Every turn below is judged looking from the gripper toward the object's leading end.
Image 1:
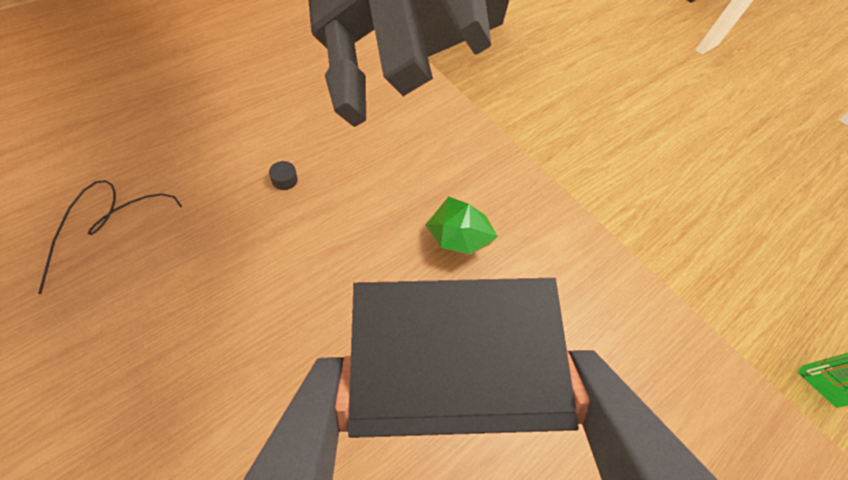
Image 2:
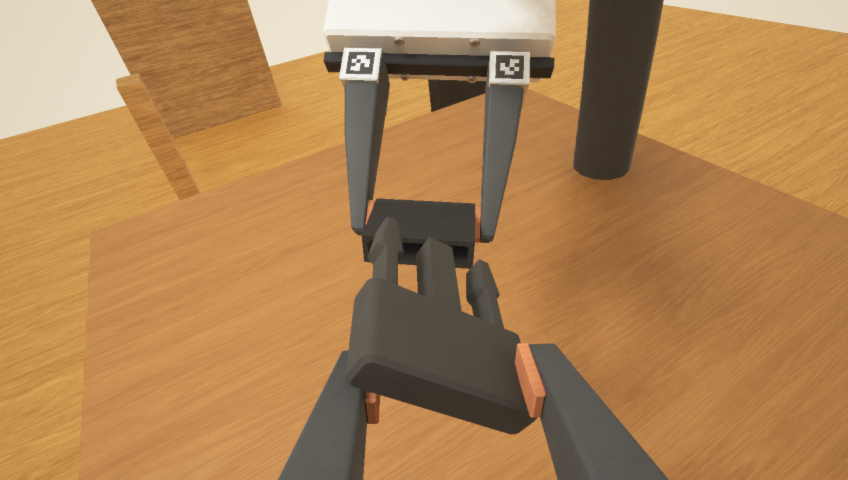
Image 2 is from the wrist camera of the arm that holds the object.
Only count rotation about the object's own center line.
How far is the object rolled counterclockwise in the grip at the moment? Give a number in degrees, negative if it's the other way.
-31
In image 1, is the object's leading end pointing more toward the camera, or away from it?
toward
